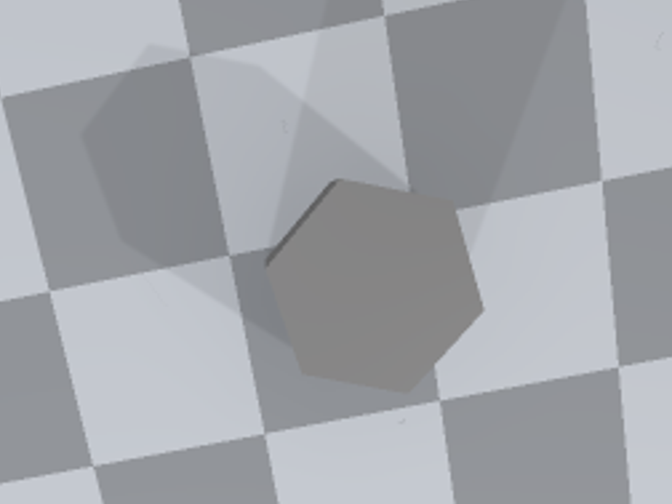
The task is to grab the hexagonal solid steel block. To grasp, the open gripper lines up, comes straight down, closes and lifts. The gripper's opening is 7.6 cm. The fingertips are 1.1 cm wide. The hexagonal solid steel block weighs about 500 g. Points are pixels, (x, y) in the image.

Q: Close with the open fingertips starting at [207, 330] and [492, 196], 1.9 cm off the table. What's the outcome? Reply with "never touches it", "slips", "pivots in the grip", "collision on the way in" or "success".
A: success
